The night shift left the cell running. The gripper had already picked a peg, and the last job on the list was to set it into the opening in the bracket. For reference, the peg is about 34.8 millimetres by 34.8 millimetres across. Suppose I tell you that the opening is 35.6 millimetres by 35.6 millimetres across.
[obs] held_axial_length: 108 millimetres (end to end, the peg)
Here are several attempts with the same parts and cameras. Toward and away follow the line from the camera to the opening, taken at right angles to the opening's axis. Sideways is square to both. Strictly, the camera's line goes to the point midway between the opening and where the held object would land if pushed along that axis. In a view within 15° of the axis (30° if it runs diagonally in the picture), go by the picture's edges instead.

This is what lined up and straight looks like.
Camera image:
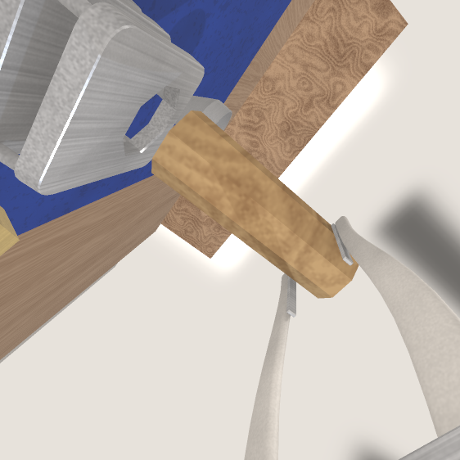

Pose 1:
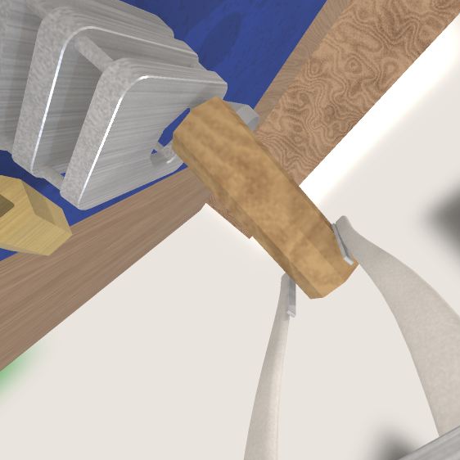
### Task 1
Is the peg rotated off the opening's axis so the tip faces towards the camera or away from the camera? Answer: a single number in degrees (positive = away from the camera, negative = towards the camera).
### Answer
4
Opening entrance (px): (178, 138)
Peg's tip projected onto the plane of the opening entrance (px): (193, 120)
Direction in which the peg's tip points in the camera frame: [-0.66, -0.73, -0.16]
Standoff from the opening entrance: 3.6 mm

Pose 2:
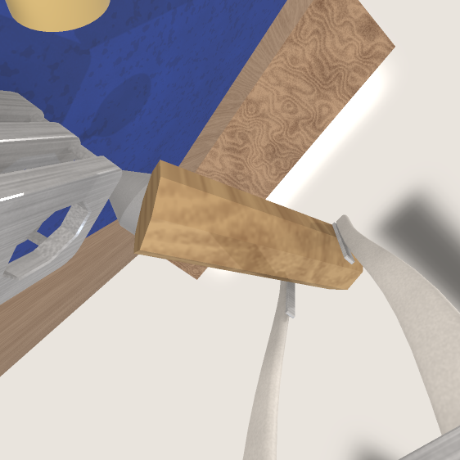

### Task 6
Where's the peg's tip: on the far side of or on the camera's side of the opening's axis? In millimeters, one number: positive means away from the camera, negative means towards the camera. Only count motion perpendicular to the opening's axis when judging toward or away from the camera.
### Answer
-18.9

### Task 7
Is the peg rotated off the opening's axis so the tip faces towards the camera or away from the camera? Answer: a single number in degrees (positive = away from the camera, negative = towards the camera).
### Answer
-15
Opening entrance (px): (52, 240)
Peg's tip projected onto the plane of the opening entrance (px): (94, 170)
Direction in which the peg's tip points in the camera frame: [-0.79, -0.20, -0.58]
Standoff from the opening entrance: 20.9 mm

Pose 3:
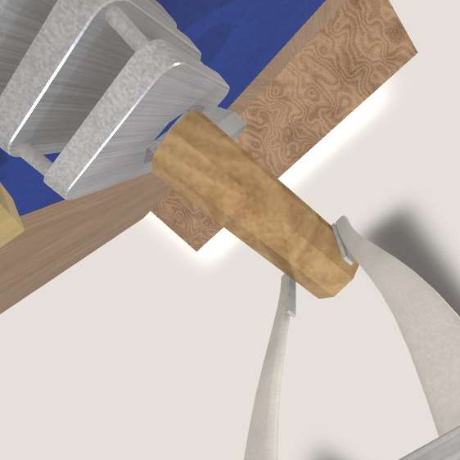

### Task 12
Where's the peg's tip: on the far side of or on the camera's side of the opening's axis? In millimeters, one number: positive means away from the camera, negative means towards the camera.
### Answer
-1.6

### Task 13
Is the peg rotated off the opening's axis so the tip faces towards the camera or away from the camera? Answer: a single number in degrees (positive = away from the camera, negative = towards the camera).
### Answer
2
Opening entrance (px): (174, 134)
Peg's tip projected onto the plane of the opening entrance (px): (171, 136)
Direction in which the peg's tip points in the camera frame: [-0.75, -0.59, -0.29]
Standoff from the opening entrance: 3.1 mm

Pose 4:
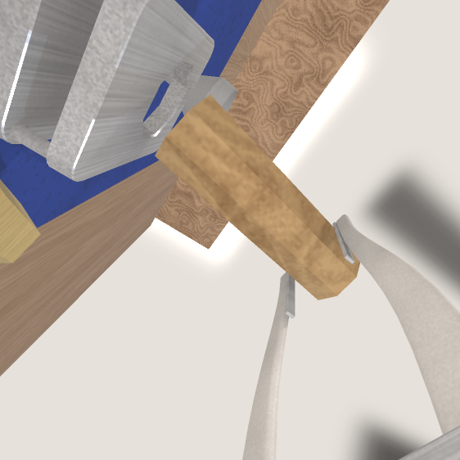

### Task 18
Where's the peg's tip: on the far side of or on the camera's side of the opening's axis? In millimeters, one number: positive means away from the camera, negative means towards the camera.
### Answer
-5.1

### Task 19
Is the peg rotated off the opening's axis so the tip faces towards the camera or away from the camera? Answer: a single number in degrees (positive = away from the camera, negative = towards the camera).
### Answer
-2
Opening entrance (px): (168, 102)
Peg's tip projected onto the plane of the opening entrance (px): (160, 109)
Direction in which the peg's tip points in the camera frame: [-0.68, -0.63, -0.38]
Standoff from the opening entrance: 11.5 mm

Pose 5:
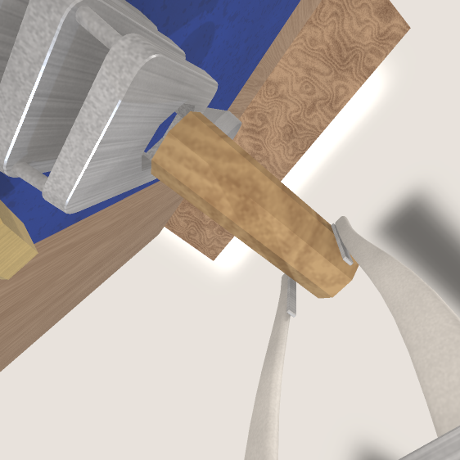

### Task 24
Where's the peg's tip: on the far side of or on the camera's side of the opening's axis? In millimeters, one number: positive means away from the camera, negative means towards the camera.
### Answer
-0.1

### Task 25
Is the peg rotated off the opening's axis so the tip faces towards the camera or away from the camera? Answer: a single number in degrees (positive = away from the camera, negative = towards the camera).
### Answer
0
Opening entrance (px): (168, 138)
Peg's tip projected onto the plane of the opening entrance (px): (169, 137)
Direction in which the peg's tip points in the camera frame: [-0.76, -0.59, -0.28]
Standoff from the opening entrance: 3.6 mm

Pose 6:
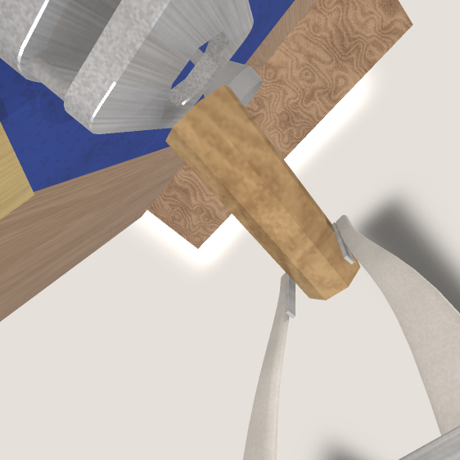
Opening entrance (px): (198, 73)
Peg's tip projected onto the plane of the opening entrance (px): (181, 97)
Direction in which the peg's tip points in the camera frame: [-0.60, -0.70, -0.38]
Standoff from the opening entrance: 8.8 mm

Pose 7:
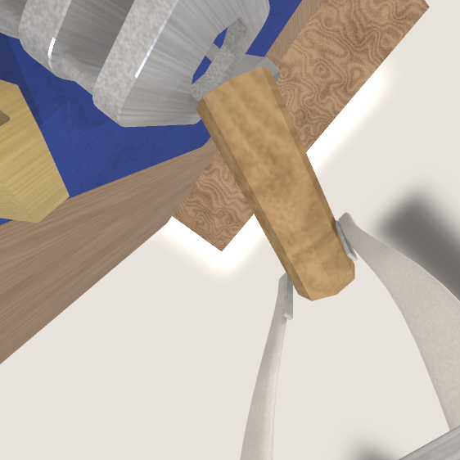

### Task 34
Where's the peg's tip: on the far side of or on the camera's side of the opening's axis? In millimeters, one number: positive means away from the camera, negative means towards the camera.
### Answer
5.5
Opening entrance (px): (217, 64)
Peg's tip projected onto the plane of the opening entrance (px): (216, 73)
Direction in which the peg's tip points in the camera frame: [-0.43, -0.82, -0.37]
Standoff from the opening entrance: 8.8 mm
